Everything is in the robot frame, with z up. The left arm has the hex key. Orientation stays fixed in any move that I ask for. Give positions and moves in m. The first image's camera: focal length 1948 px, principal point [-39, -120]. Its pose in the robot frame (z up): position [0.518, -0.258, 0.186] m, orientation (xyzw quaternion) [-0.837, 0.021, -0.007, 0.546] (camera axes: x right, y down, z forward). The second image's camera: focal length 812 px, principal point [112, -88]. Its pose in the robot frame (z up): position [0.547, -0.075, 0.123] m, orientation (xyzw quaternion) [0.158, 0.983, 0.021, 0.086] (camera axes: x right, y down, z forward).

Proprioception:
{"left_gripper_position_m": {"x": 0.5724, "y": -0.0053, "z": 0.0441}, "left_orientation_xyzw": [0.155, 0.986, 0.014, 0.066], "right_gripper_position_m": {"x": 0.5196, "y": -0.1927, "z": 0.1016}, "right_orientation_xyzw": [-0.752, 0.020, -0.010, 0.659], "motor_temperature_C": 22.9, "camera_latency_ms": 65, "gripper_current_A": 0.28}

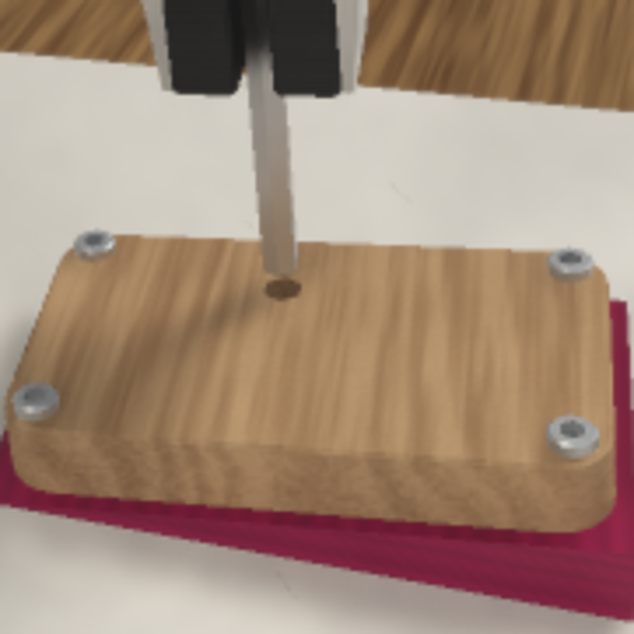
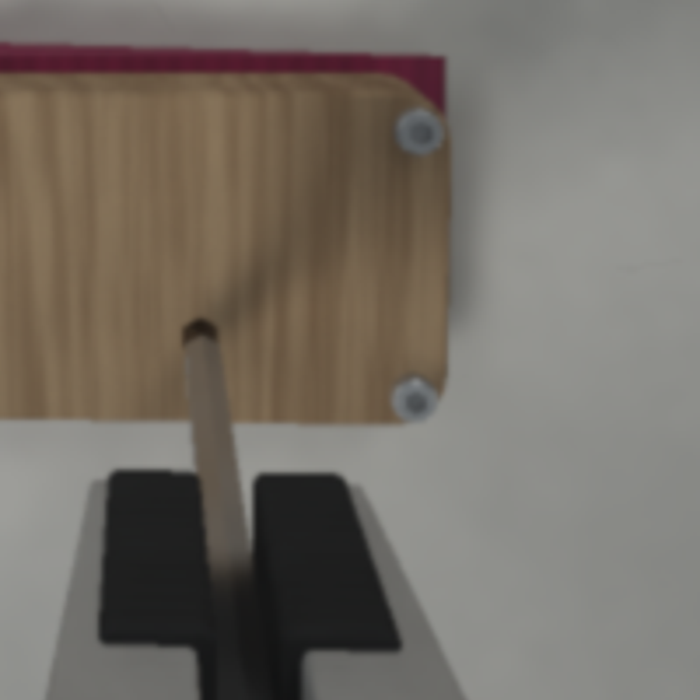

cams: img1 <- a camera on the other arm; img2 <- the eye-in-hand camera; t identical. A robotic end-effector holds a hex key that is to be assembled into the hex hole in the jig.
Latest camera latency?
65 ms

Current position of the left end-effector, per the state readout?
{"x": 0.5724, "y": -0.0053, "z": 0.0441}

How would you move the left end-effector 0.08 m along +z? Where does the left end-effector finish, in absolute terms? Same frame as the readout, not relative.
{"x": 0.5724, "y": -0.0053, "z": 0.1241}

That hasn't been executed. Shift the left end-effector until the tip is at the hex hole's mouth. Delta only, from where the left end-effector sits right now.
{"x": 0.0005, "y": -0.0002, "z": -0.0038}
